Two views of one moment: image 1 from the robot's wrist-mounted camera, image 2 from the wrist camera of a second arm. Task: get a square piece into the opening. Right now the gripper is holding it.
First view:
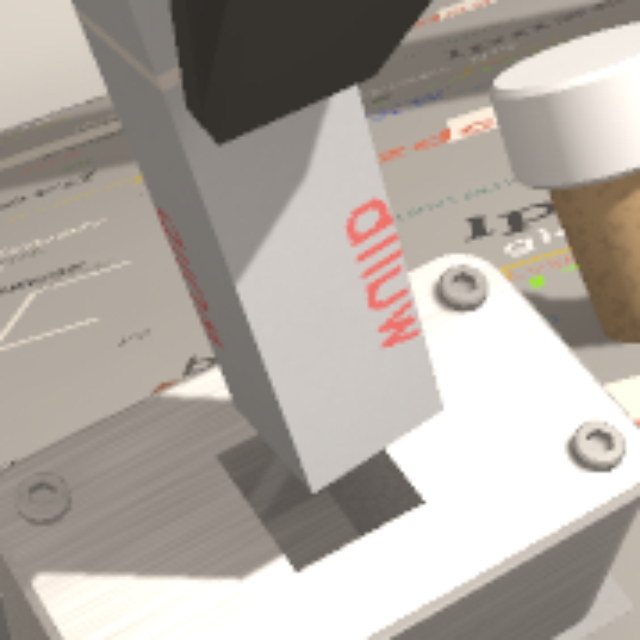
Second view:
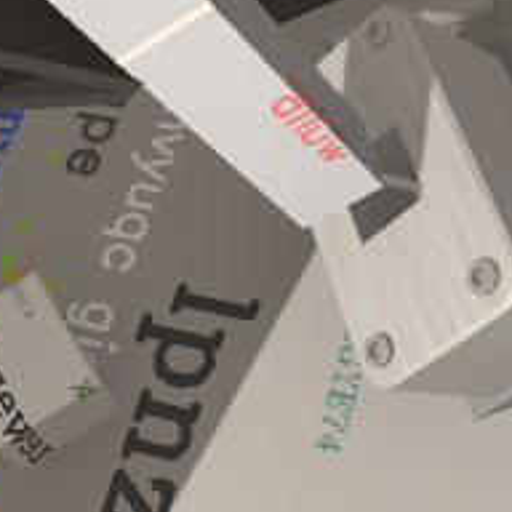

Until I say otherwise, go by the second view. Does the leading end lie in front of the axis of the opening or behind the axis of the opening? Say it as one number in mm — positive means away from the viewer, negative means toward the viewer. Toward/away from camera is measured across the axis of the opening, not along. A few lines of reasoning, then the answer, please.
The second view: leading end at [336, 176], opening at [379, 184]
The first view: leading end at [338, 414], opening at [319, 478]
Let g be the gap along the axis, d the offset away from the second view's camera, and s the offset downward in the second view
s ≈ 0.8 mm
In the second view it looks 6.3 mm out along the axis: 0.69 g + 0.73 d = 6.3
In the first view it looks 5.7 mm out along the axis: 0.5 g - 0.86 d - 0.13 s = 5.7
Solving: g = 10.1 mm, d = -0.9 mm
=> -0.9
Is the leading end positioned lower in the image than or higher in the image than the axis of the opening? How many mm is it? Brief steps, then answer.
Leading end at [336, 176], opening at [379, 184]
Gap along the axis ≈ 10.0 mm
Pushed straight in, it lands at [381, 190]
Its miss has a component of 5.3 px toward the bottom of the picture
Scale that way ≈ 6.53 px/mm
Offset = 5.3 / 6.53 = 0.8 mm
=> Lower, 0.8 mm
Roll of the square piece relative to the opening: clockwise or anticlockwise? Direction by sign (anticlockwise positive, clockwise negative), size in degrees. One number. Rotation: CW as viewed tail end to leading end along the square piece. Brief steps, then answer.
Across its leading end, its midline runs from [303, 194] to [370, 157]
Matched to the opening, that would run from [303, 194] to [370, 157]
So it's rolled about 0°
=> 0
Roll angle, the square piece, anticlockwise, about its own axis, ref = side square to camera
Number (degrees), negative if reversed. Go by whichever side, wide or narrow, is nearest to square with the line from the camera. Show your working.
Across its leading end, its midline runs from [303, 194] to [370, 157]
Square to the camera, that would run from [308, 204] to [364, 148]
So it's rolled about 22° clockwise
=> -22
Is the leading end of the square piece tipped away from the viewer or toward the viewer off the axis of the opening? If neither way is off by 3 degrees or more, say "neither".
Away
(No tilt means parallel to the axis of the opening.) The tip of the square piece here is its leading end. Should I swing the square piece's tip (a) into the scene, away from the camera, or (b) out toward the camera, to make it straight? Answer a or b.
b
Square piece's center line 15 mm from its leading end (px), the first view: [296, 289]
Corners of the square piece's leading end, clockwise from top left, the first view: [249, 412], [358, 344], [433, 415], [318, 489]
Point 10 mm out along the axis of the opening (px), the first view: [327, 420]
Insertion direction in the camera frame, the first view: [0.00, 0.57, 0.82]
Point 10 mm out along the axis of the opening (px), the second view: [334, 169]
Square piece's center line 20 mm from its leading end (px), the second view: [262, 101]
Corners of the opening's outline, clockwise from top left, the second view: [336, 174], [395, 122], [426, 195], [362, 245]
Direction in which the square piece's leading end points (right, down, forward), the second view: [0.45, 0.45, 0.77]
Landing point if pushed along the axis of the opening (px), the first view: [330, 473]
